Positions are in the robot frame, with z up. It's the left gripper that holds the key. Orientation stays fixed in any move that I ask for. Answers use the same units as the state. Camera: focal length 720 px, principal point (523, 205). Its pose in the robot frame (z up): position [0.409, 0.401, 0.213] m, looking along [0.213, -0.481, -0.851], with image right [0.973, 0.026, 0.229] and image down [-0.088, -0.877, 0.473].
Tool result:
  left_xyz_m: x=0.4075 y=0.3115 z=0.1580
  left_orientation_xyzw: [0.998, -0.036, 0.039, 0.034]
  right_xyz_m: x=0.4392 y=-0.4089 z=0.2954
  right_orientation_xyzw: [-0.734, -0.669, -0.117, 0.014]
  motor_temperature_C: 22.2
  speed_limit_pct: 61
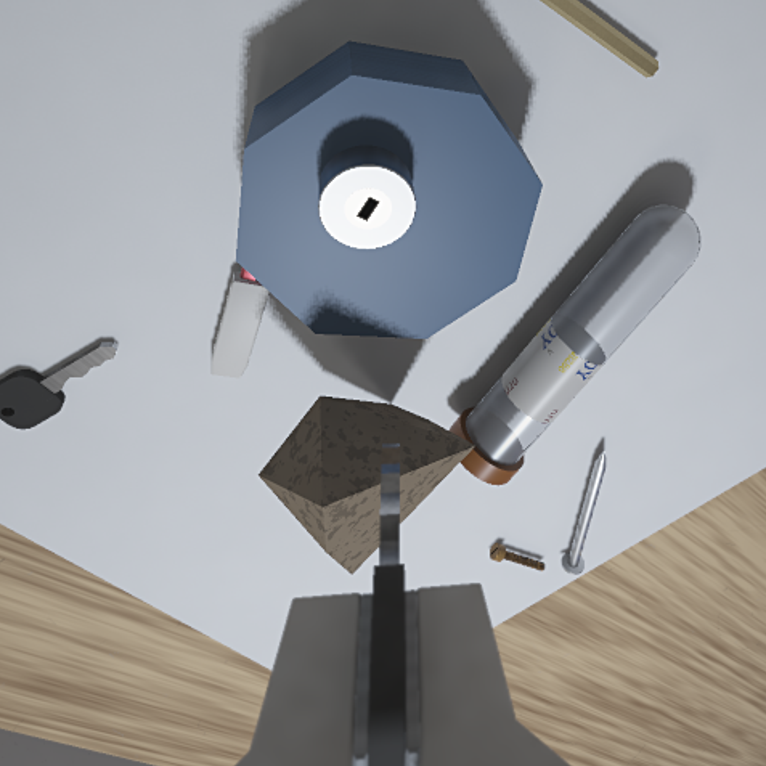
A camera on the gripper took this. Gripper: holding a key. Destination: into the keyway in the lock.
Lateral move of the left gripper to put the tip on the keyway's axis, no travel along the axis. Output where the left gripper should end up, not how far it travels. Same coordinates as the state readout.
x=0.4076 y=0.3084 z=0.1580
